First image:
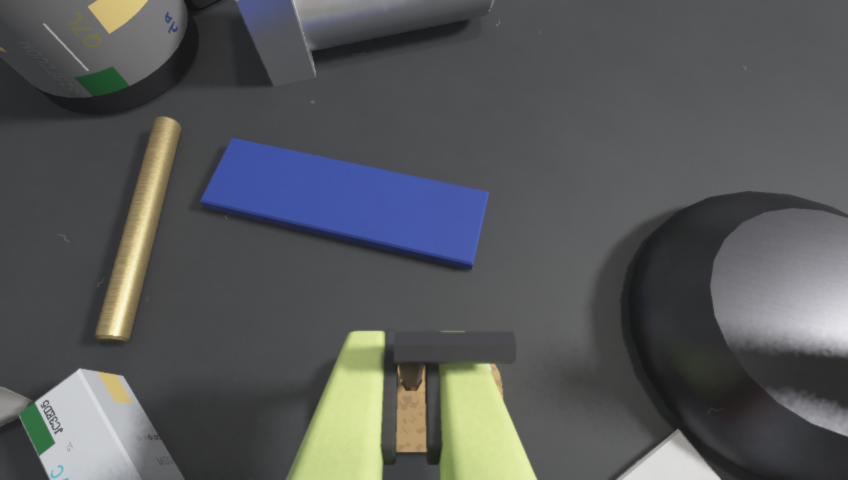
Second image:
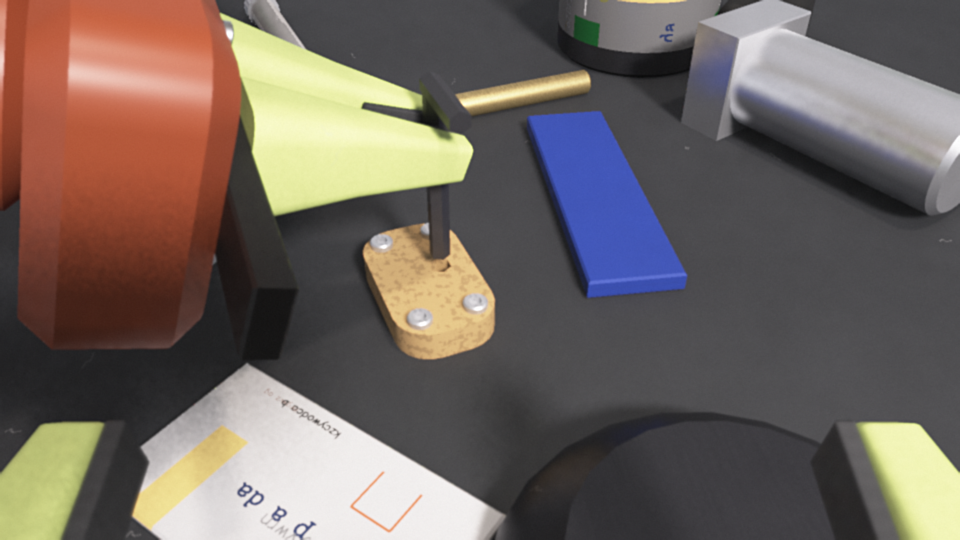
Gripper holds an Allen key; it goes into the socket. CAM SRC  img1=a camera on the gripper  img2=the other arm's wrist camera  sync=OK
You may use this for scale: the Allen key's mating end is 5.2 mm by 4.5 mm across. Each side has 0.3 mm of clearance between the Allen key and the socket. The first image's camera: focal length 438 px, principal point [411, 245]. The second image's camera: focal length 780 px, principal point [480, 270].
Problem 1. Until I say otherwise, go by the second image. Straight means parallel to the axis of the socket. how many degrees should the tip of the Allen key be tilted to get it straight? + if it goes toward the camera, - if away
+2°
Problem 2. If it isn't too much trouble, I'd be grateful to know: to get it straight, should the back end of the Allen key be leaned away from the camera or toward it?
Away
